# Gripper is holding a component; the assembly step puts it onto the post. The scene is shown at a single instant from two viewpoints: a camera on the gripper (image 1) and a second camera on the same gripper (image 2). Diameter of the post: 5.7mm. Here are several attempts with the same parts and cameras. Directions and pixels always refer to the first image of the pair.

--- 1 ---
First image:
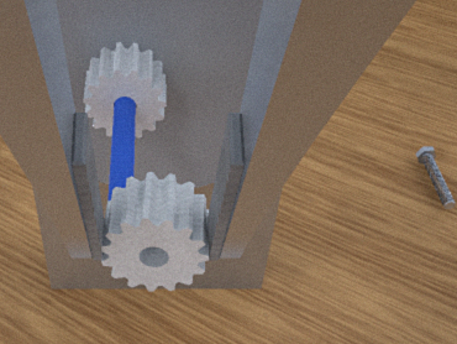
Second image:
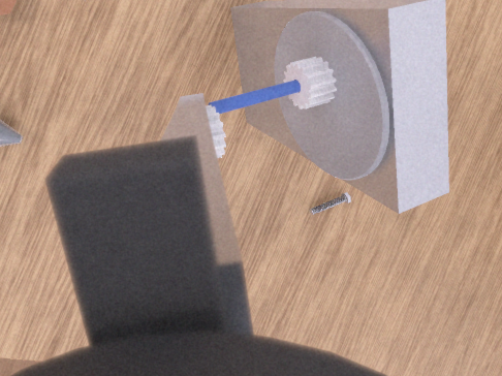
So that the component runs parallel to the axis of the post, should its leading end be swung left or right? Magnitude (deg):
4 degrees left

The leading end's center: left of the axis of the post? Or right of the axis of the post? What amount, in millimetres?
8.2 mm right

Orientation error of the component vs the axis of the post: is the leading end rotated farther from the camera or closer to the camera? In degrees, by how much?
0 degrees

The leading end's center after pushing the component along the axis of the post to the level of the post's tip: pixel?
(157, 208)

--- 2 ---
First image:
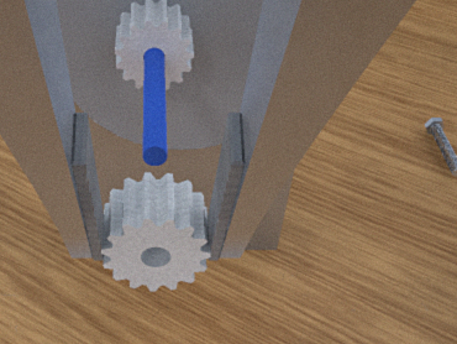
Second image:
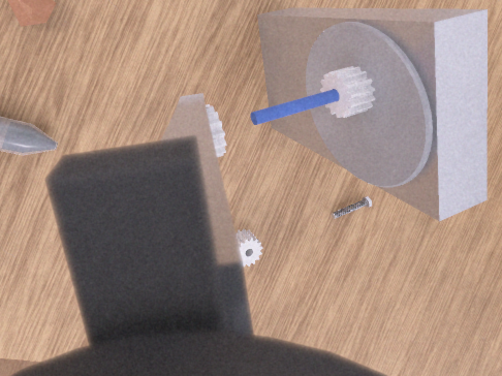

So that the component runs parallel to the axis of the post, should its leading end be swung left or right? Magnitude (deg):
0 degrees

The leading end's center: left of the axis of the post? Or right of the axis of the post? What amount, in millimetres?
0.0 mm

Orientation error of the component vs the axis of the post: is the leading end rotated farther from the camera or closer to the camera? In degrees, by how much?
0 degrees

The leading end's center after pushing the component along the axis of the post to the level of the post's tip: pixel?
(155, 156)
